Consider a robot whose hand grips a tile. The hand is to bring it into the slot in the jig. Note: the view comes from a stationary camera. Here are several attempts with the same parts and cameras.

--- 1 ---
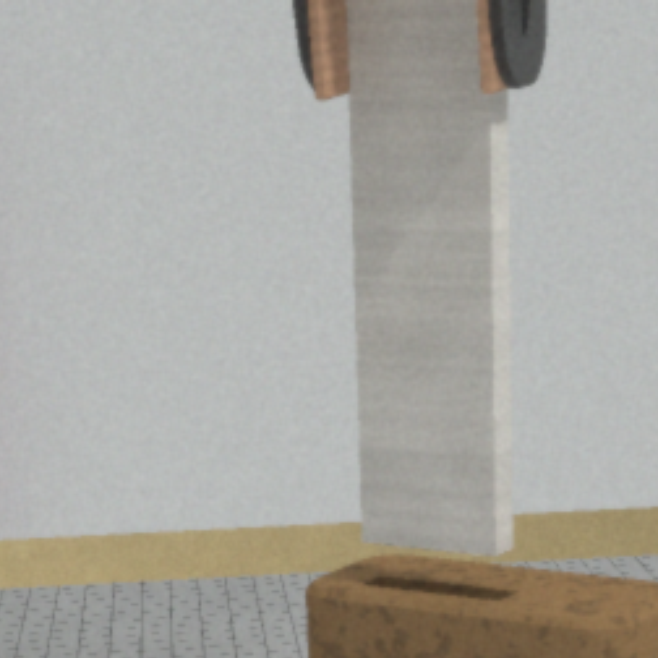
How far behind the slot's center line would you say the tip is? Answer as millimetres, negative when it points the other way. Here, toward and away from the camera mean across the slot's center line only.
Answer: 0.1
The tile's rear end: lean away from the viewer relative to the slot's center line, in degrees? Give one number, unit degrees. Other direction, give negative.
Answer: 0
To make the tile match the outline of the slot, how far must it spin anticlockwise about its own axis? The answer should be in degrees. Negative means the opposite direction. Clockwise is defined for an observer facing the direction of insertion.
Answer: 0
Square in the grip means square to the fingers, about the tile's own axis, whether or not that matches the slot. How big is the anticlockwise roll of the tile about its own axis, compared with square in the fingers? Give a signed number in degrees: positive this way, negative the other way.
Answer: -8
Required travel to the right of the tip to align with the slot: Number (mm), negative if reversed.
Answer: 0.2
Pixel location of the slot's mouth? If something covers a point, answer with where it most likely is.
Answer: [438, 587]
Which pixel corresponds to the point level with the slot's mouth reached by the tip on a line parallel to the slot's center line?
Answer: [437, 587]
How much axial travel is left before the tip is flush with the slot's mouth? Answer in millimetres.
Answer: 7.5 mm

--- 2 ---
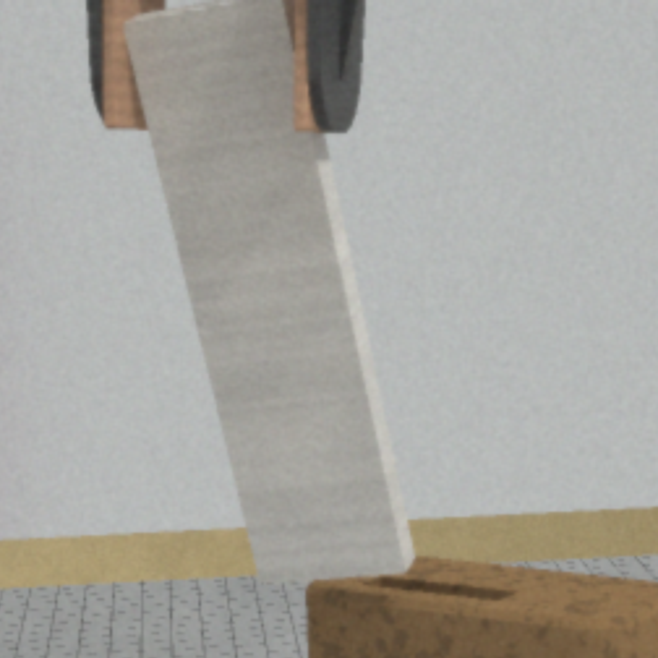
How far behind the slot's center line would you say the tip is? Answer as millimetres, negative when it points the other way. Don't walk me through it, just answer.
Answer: -5.7
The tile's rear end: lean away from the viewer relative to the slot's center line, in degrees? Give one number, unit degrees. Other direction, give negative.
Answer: -9
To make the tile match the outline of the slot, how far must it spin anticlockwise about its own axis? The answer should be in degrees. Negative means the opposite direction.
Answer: -14
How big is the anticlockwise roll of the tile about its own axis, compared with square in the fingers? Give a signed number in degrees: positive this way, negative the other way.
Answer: 1
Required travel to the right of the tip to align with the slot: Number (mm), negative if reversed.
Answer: 17.5
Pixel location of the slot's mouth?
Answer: [438, 587]
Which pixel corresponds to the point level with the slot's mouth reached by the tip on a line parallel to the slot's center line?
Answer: [338, 598]
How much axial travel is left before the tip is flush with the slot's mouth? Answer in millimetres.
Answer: 4.8 mm

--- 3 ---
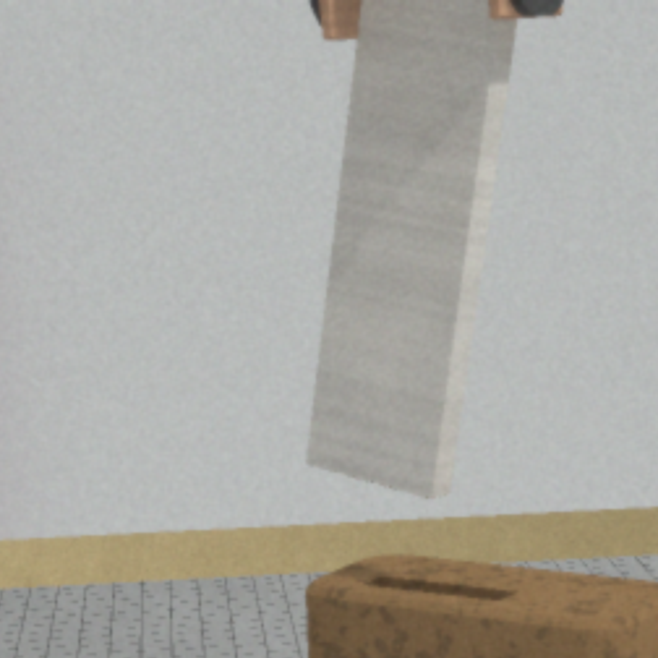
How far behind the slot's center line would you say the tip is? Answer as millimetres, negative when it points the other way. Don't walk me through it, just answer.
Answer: 7.6
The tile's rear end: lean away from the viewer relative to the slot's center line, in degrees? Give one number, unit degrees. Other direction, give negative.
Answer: -2
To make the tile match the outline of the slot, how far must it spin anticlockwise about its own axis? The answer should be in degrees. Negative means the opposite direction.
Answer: 2
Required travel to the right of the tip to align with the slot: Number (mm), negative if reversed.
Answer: 10.4
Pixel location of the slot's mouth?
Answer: [438, 587]
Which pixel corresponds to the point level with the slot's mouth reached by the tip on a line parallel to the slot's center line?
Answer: [379, 578]
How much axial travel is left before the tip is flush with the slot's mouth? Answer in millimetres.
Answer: 18.1 mm

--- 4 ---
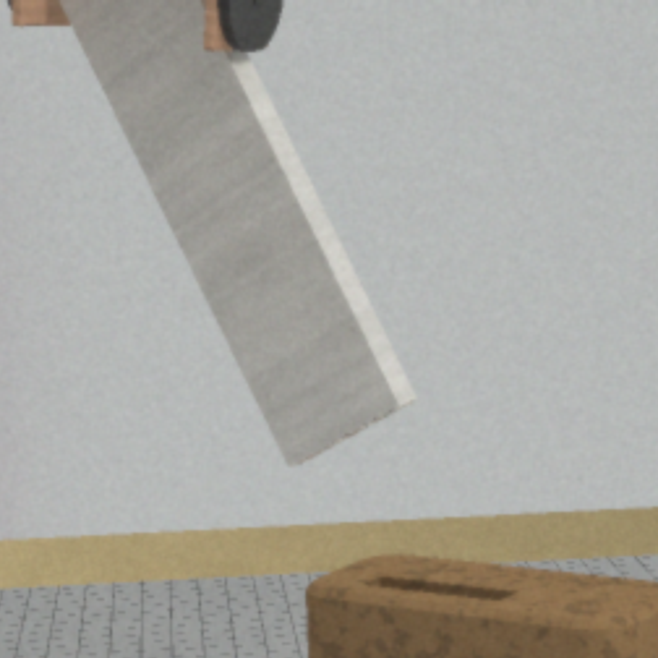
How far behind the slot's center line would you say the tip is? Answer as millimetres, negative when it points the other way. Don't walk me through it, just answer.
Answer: 7.1
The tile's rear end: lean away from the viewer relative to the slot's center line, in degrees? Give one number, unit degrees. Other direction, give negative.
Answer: 14
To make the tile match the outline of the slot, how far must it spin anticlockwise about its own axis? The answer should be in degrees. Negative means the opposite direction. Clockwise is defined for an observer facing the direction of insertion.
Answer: 1
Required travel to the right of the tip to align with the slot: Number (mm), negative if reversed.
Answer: 14.4
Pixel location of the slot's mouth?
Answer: [438, 587]
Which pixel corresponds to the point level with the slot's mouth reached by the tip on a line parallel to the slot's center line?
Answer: [356, 580]
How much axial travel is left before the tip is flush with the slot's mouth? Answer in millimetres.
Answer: 26.4 mm

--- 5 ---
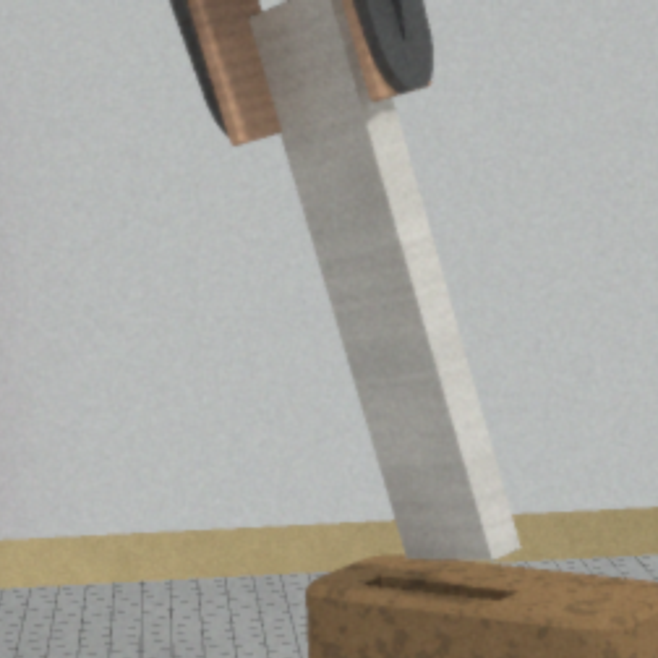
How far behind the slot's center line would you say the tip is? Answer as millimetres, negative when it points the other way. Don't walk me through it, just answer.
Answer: -2.3
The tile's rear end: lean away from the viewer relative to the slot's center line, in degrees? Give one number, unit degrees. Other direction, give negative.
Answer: 2
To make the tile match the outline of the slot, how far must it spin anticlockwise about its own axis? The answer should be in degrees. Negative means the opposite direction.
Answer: 25
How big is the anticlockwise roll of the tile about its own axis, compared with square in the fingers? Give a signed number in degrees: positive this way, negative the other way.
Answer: -31
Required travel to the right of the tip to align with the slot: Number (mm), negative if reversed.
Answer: -4.3
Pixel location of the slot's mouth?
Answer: [438, 587]
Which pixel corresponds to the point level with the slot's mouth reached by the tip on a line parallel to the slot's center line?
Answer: [463, 590]
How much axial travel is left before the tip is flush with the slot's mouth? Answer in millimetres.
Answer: 6.5 mm

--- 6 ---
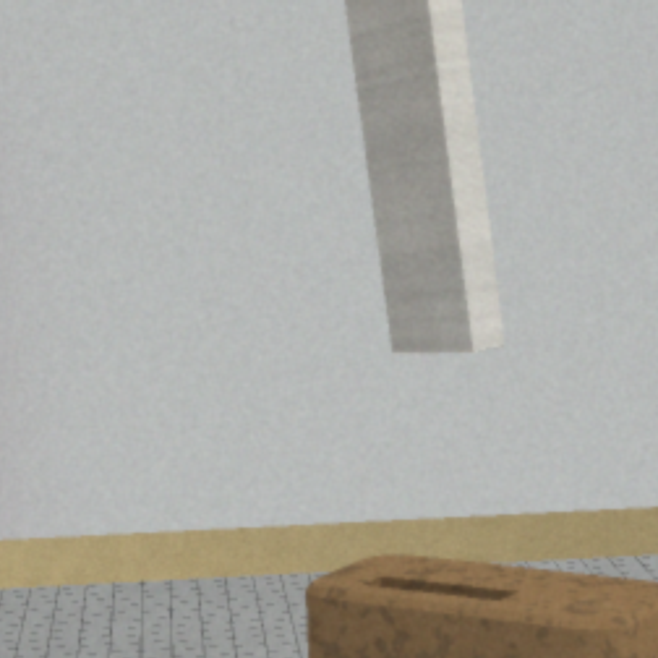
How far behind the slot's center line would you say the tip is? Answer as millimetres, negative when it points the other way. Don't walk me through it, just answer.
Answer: 0.6
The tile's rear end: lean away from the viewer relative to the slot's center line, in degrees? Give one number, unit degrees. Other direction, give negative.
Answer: 4
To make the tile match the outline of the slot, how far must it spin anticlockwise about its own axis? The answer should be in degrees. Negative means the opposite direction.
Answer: 29
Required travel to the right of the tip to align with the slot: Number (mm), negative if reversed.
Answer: -2.3
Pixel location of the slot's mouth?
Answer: [438, 587]
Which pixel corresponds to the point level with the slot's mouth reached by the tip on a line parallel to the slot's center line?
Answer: [451, 586]
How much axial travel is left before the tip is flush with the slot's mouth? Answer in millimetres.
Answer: 41.5 mm
